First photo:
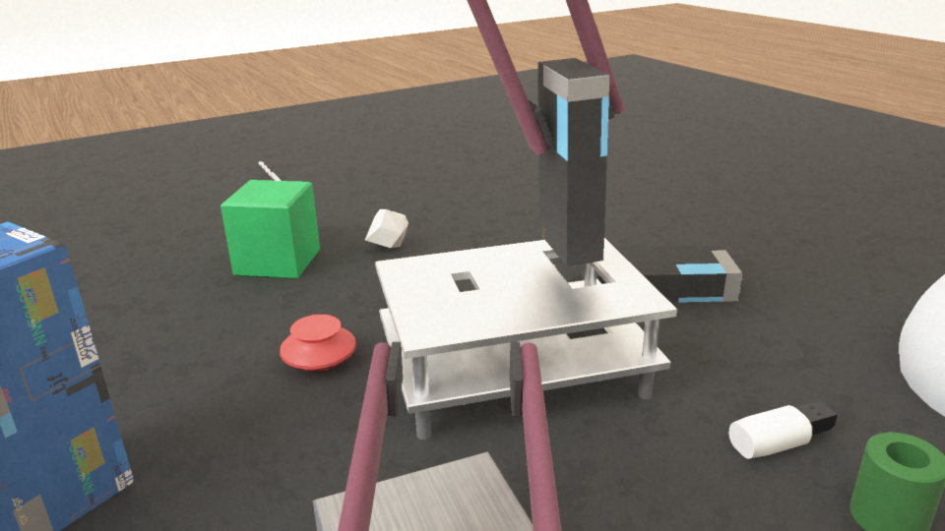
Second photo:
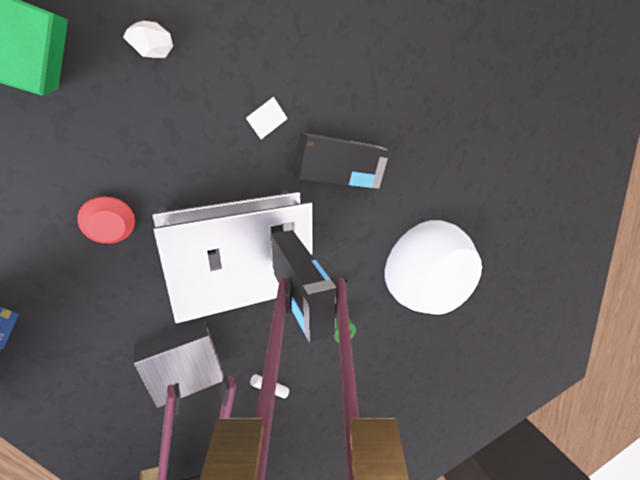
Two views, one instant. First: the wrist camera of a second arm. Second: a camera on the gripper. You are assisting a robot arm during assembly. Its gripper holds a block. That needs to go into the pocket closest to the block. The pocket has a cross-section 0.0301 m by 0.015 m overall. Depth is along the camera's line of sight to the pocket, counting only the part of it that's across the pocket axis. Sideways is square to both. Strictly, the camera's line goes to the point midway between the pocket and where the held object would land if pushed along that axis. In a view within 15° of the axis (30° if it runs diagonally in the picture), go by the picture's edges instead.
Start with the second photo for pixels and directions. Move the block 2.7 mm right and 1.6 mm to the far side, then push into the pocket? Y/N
Yes. It's already straight, so go ahead.
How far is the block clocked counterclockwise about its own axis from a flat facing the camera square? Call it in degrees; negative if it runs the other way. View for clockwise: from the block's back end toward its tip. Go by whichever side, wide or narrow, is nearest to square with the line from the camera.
-24.6
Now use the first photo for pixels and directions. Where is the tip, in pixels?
(570, 247)
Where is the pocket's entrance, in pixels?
(577, 266)
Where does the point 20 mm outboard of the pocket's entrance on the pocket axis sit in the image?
(580, 216)
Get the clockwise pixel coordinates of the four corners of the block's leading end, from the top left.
(539, 234), (573, 229), (603, 261), (566, 267)
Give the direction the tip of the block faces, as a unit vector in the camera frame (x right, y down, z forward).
[0.05, 0.89, 0.45]
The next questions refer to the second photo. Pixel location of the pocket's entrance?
(283, 246)
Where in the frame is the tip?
(283, 252)
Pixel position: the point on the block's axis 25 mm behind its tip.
(295, 272)
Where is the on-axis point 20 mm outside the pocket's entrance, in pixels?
(294, 260)
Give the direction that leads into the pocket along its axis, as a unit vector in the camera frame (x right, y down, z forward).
[-0.40, -0.42, 0.81]
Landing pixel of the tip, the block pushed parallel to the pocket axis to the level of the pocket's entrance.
(279, 246)
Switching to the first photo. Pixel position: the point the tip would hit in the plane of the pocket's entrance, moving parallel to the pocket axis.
(569, 266)
